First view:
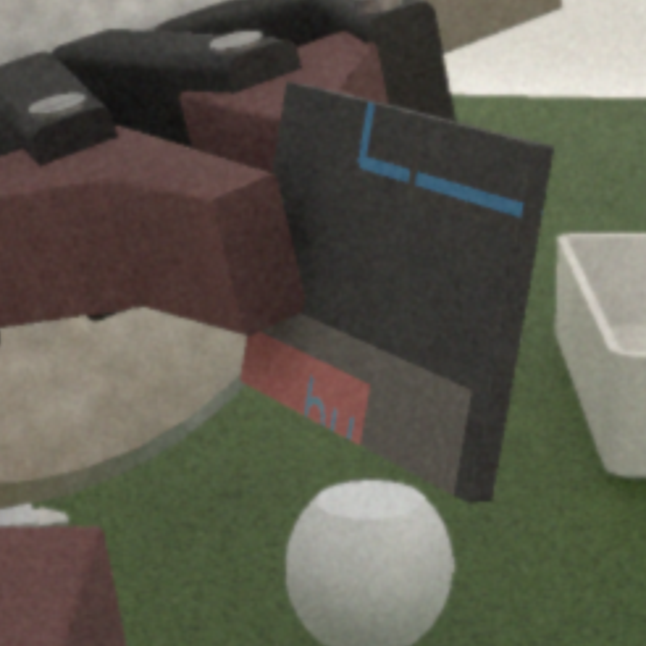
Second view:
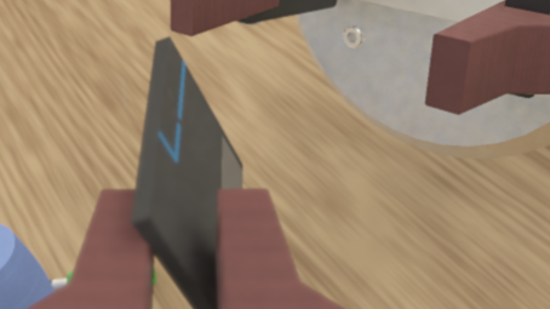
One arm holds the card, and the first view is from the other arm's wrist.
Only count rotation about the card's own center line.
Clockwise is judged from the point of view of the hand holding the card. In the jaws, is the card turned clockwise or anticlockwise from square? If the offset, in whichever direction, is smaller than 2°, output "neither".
Anticlockwise
